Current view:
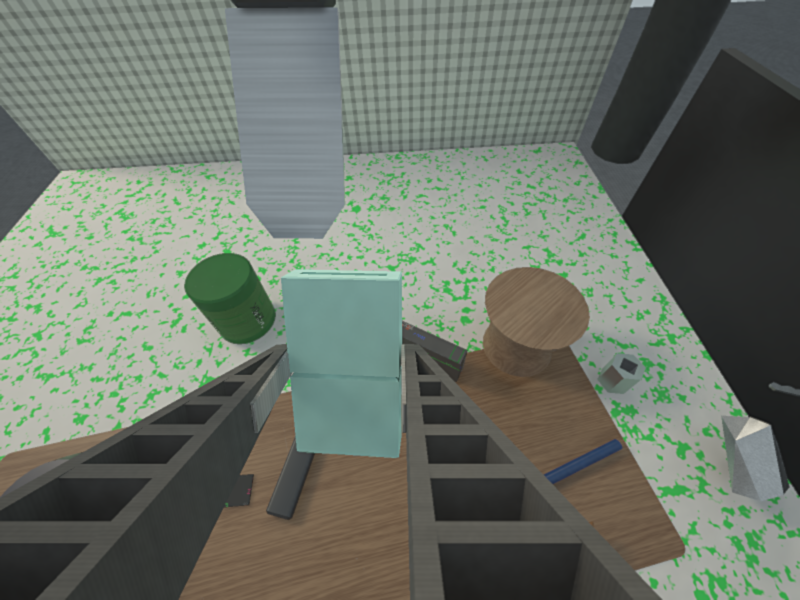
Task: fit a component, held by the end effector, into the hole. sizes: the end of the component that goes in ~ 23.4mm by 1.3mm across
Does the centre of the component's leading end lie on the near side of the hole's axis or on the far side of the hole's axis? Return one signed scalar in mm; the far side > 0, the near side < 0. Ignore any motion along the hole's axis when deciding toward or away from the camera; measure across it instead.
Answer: -10

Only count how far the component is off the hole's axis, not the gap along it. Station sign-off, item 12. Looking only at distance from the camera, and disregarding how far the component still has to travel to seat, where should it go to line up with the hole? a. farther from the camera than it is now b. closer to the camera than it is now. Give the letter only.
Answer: a

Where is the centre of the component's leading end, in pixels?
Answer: [298, 238]

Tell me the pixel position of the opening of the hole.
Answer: [343, 273]

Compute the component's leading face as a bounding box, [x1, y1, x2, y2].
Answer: [273, 237, 323, 238]

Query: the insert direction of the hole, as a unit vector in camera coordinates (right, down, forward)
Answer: [0.00, 0.96, 0.28]

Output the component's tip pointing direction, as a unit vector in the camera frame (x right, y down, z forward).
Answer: [-0.01, 0.96, 0.29]

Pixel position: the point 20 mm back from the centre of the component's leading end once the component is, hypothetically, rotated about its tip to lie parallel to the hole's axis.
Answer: [291, 150]

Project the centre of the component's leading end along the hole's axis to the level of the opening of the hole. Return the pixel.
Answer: [301, 283]

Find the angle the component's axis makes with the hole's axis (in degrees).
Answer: 0.3
